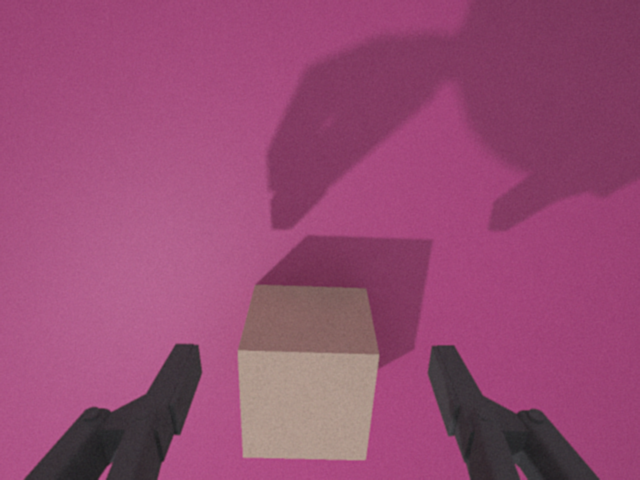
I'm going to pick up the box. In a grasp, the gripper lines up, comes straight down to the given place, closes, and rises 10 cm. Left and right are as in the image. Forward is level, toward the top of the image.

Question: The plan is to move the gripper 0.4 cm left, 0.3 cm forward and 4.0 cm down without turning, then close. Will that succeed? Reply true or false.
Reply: false

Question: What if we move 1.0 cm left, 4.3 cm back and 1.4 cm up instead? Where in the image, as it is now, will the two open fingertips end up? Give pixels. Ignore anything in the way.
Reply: (179, 467) and (400, 468)

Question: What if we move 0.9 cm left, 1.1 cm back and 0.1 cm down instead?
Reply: (182, 378) and (402, 379)

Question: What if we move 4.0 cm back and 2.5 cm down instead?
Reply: (224, 388) and (406, 389)

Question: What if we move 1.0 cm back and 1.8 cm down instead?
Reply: (214, 347) and (416, 348)

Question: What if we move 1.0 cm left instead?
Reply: (174, 358) and (403, 359)

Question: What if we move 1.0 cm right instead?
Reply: (228, 358) and (456, 359)
